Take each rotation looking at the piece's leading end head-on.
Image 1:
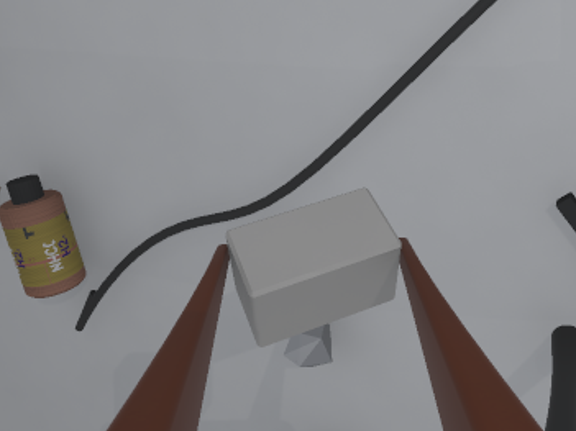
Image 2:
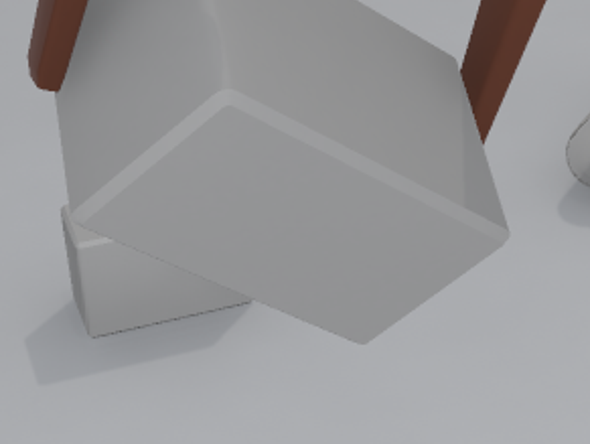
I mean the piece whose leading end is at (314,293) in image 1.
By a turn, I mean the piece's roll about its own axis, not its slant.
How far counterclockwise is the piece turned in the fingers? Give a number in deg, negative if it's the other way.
-20
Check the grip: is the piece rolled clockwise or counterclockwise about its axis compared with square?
Clockwise
